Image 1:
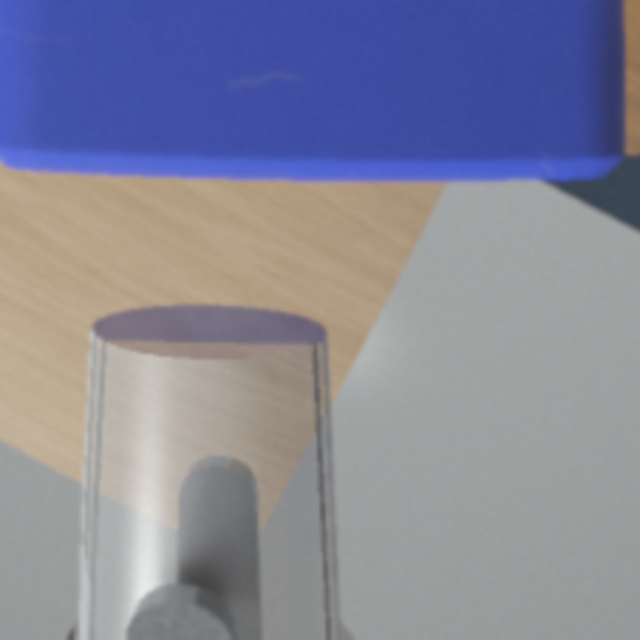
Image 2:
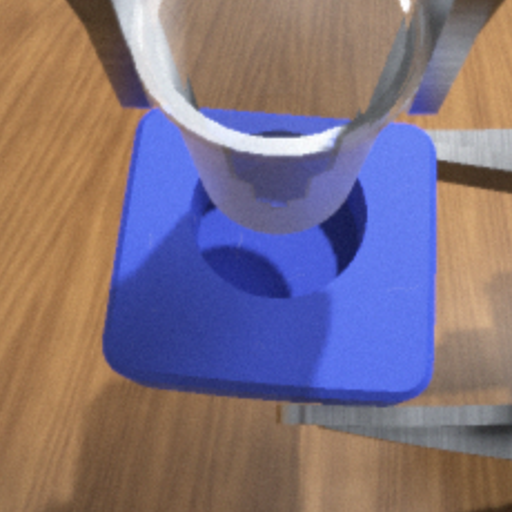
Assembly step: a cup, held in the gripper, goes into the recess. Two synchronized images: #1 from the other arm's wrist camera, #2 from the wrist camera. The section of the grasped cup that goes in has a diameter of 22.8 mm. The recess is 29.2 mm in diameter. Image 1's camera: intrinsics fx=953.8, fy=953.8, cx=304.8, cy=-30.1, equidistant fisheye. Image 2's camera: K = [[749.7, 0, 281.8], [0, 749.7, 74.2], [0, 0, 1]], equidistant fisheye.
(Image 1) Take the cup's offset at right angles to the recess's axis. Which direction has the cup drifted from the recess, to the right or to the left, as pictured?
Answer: It has drifted to the left.
